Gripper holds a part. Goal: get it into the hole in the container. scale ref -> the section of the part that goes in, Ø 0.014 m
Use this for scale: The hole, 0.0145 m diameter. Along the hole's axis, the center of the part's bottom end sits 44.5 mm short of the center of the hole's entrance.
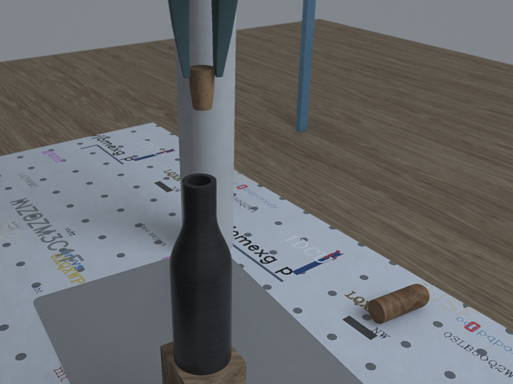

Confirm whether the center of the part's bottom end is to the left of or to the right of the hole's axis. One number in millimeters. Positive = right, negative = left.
2.6

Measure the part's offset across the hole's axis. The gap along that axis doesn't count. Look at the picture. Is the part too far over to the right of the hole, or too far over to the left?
right

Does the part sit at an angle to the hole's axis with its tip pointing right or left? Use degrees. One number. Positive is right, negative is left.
0

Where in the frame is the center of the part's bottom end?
(202, 108)

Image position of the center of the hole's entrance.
(199, 180)

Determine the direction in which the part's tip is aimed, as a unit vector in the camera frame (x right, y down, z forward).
[-0.02, 0.91, 0.41]

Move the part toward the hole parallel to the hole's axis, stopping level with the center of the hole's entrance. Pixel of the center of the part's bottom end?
(203, 177)

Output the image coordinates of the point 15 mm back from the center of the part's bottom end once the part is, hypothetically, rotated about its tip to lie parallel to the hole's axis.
(202, 83)
